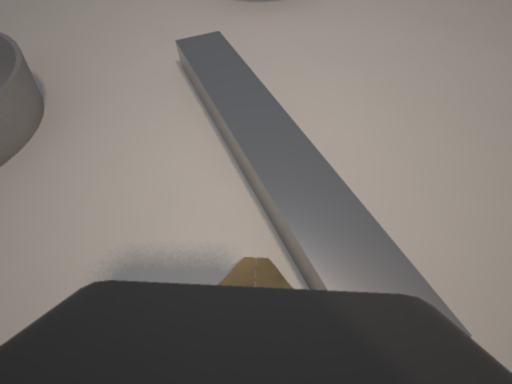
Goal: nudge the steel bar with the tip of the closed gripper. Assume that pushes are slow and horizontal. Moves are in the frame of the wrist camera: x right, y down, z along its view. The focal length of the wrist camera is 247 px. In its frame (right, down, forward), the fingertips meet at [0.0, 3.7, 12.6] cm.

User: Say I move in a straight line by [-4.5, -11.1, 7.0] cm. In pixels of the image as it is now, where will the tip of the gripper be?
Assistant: [199, 98]

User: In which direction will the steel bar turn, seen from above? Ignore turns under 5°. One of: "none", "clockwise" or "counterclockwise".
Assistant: none
